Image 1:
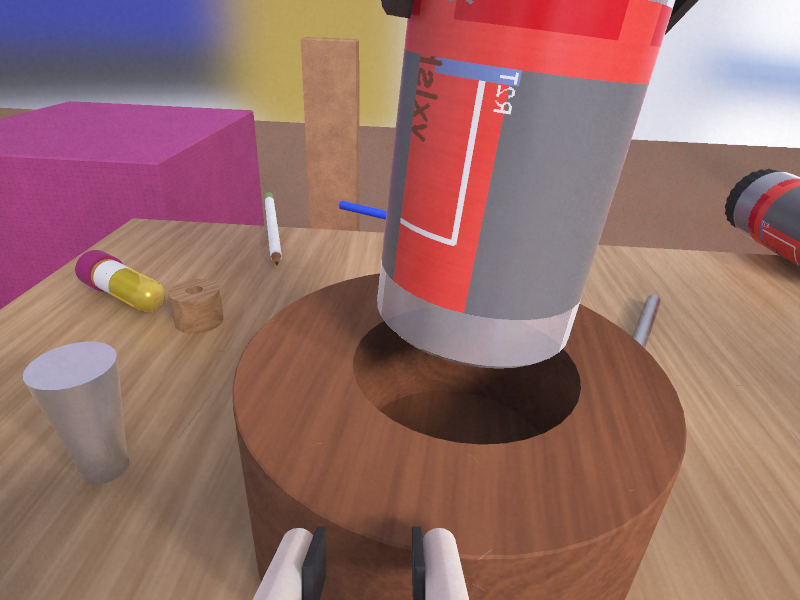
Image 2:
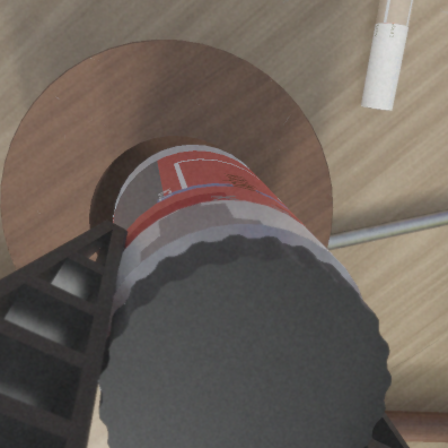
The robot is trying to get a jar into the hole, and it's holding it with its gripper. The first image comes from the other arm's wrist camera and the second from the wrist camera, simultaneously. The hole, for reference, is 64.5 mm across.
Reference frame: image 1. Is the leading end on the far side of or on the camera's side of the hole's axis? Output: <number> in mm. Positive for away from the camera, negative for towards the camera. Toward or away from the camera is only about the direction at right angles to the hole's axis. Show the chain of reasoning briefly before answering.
Image 1: leading end at (470, 316), hole at (464, 362)
Image 2: leading end at (192, 222), hole at (177, 224)
Let g be the gap along the axis, d the offset away from image 1's camera, and s the offset to the right in image 1
s ≈ 0.1 mm
In image 1 it looks 13.4 mm out along the axis: 0.81 g + 0.58 d = 13.4
In image 2 it looks 5.4 mm across the axis (right is positive): 0.82 d + 0.58 s = 5.4
Solving: g = 11.9 mm, d = 6.5 mm
Final answer: +6.5
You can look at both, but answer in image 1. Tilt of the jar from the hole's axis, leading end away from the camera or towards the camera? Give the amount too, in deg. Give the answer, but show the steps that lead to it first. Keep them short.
If it were straight, the jar would be seen about 60° from end-on
It's seen about 62° from end-on
Its tail end leans 62 - 60 = 2° away from the camera, so its leading end points towards the camera
Final answer: 2 deg towards
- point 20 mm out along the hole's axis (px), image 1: (472, 302)
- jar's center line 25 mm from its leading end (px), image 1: (487, 235)
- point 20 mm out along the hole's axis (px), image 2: (176, 238)
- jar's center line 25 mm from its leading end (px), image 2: (199, 244)
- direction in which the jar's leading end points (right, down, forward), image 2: [-0.16, -0.37, 0.92]
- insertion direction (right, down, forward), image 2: [-0.09, -0.33, 0.94]
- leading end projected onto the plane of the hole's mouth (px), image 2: (192, 215)
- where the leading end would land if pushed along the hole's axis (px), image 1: (466, 350)
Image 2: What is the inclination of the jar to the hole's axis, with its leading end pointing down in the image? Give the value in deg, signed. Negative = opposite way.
-2
